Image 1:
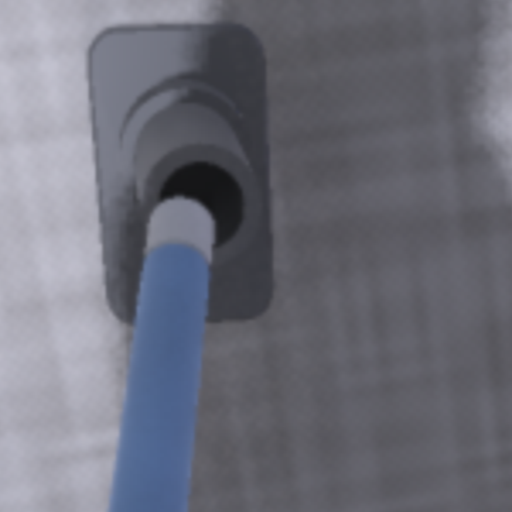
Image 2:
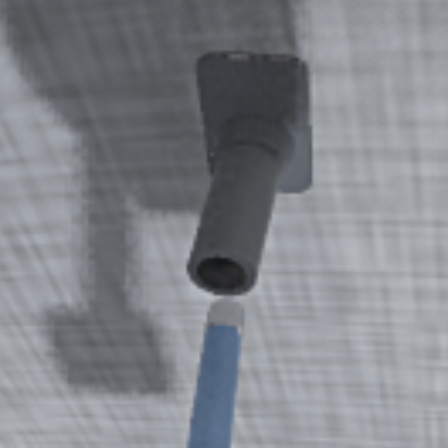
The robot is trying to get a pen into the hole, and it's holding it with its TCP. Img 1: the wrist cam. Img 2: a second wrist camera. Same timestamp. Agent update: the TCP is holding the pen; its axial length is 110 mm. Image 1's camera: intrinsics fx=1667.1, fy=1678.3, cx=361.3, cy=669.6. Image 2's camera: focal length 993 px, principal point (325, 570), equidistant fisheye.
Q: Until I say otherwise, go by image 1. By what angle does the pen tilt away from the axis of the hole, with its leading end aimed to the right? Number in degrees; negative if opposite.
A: 7

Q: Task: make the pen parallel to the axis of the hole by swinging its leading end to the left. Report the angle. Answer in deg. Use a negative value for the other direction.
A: 7

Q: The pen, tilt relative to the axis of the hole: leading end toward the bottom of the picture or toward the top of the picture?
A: Up

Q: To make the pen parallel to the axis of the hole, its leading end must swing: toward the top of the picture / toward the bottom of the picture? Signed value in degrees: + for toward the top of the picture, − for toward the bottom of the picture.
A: -20
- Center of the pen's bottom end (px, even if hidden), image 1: (182, 222)
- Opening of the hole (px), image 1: (201, 206)
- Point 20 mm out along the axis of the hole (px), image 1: (211, 241)
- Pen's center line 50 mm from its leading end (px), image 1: (150, 486)
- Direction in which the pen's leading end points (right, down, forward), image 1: [-0.01, -0.73, 0.69]
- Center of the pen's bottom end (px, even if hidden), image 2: (226, 311)
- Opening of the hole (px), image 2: (221, 273)
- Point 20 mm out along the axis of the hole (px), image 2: (203, 345)
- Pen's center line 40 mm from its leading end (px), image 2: (211, 427)
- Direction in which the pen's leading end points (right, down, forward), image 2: [-0.01, -0.73, 0.69]
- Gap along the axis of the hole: 10.4 mm
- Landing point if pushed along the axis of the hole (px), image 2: (235, 275)
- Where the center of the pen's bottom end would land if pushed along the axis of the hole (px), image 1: (178, 205)

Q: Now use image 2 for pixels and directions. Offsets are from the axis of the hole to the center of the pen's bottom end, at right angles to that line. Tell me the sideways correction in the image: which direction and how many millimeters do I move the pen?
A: Left, 3.0 mm
